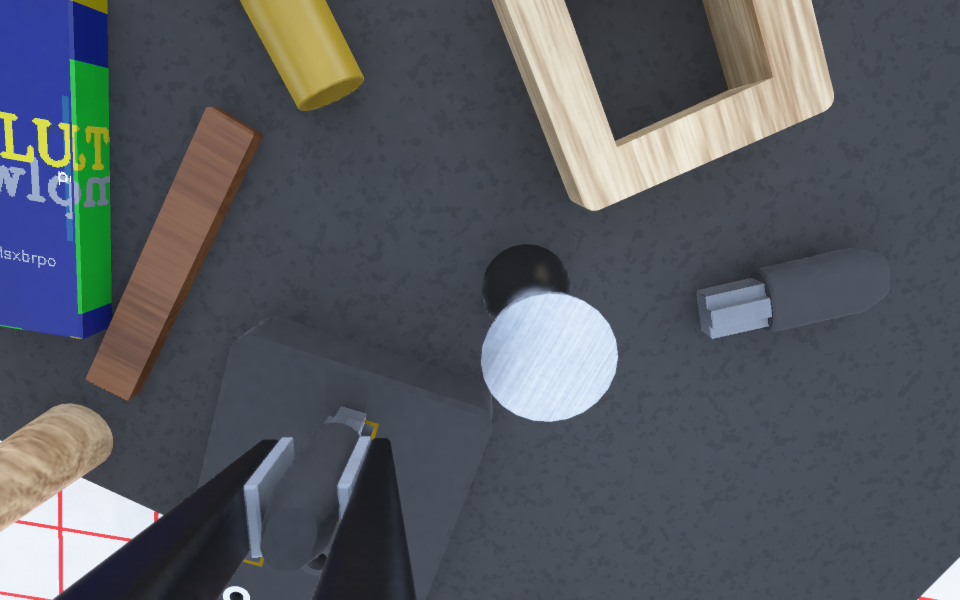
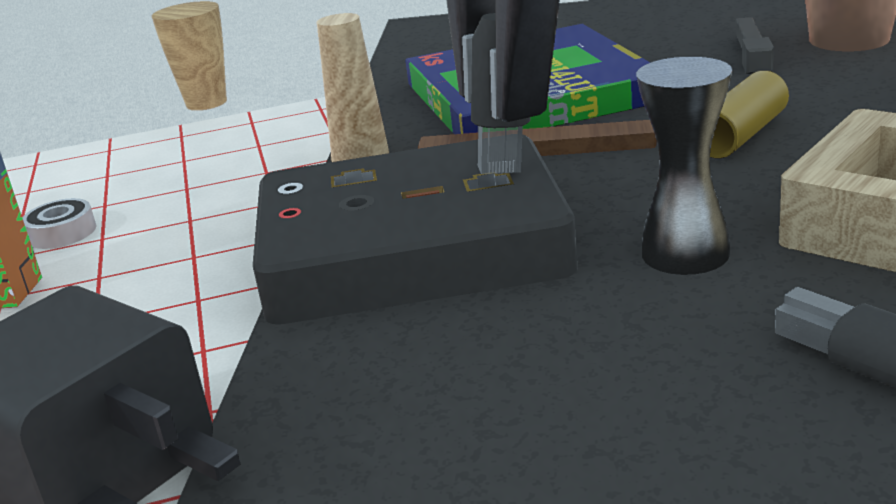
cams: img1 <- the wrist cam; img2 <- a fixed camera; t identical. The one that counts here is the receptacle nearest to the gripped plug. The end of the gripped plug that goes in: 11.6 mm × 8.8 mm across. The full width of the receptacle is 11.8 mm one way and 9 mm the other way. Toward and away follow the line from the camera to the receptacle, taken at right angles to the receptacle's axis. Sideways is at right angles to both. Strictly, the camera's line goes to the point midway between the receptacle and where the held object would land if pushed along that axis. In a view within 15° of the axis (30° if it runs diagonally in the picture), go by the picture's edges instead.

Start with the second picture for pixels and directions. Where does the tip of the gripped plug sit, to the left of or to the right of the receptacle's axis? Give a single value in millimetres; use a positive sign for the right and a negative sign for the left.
4

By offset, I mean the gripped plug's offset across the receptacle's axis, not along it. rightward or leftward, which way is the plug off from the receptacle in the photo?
rightward

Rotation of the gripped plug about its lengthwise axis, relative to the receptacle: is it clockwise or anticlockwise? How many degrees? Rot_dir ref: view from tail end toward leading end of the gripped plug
0 deg

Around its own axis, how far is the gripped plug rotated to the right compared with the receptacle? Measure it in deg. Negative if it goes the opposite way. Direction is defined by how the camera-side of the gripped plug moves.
0

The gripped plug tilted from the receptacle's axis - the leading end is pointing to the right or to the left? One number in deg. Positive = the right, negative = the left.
-7

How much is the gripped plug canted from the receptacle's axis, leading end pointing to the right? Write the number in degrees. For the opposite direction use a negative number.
-7

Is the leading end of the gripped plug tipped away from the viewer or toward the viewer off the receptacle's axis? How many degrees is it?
1 deg toward

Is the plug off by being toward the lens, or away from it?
Away from the lens, 3 mm.

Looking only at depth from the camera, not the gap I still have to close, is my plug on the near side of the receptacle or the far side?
It's on the far side.
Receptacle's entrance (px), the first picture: (355, 441)
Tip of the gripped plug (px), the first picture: (347, 430)
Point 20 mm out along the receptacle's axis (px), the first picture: (333, 489)
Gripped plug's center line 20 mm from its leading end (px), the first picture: (327, 468)
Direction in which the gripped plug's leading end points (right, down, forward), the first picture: [-0.05, -0.16, 0.99]
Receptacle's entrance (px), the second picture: (488, 182)
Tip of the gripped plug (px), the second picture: (499, 169)
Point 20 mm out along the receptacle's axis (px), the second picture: (481, 117)
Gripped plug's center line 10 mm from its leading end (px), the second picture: (500, 137)
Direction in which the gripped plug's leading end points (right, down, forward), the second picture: [-0.01, 0.89, 0.45]
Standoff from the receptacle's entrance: 2 mm
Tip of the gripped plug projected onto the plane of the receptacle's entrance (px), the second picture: (499, 176)
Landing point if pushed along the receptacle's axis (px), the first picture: (350, 426)
